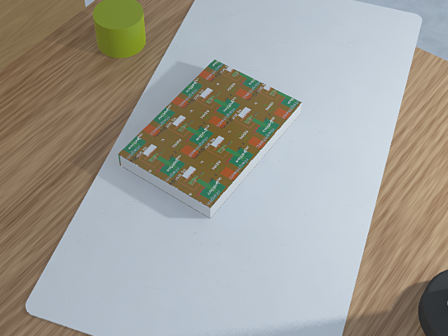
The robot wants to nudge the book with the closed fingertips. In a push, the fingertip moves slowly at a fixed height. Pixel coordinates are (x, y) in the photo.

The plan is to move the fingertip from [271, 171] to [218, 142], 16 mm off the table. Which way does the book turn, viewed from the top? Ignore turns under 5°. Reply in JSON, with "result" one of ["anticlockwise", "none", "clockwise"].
{"result": "clockwise"}
